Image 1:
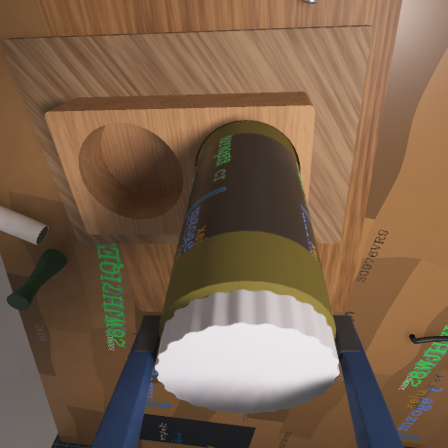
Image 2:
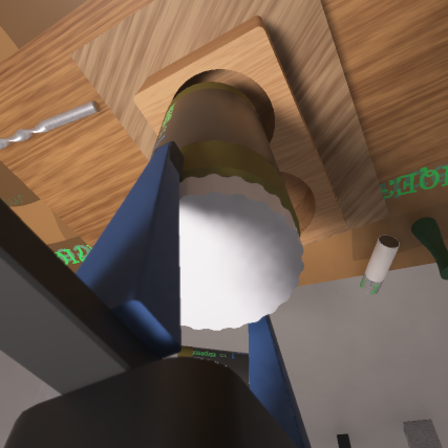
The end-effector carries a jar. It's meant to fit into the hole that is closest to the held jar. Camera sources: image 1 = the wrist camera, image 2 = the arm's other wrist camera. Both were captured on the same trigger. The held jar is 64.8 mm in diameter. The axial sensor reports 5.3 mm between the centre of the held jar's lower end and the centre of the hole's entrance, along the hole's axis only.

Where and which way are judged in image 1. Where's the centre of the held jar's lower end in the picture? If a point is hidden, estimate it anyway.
(247, 167)

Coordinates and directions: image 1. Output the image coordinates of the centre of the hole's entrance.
(247, 173)

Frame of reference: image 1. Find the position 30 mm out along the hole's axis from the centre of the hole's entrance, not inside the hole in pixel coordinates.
(245, 194)

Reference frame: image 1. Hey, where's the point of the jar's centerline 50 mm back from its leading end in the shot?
(247, 213)

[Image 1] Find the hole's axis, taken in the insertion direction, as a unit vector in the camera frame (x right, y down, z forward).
[0.04, -0.56, 0.83]

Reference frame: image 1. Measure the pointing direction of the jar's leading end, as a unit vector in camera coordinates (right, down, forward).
[0.00, -0.65, 0.76]

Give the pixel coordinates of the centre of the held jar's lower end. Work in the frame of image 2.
(212, 131)

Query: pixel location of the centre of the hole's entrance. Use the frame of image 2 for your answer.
(221, 124)

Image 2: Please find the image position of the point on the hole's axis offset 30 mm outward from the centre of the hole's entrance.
(219, 144)

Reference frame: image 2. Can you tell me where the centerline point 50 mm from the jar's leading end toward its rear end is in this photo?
(212, 161)

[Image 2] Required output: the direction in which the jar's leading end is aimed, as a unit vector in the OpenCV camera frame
[-0.06, -0.54, 0.84]

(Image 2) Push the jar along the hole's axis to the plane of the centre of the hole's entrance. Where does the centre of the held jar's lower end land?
(212, 128)

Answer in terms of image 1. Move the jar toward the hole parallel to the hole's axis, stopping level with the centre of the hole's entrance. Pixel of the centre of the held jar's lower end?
(247, 164)

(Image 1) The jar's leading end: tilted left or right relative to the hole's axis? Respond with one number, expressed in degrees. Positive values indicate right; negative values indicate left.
-3

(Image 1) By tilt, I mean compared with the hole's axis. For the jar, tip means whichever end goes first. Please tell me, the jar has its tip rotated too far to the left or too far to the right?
Too far to the left.

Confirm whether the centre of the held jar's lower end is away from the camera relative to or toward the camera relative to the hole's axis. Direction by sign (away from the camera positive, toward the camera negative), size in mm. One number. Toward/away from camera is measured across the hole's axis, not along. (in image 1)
-6.7

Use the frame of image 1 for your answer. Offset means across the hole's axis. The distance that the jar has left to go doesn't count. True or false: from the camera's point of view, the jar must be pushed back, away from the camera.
True

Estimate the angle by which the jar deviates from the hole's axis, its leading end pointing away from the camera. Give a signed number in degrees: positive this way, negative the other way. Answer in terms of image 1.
-6

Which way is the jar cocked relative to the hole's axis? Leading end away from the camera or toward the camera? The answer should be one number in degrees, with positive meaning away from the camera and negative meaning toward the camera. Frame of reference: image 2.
6

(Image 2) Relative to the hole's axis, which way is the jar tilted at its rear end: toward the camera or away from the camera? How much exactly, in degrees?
toward, 6 deg
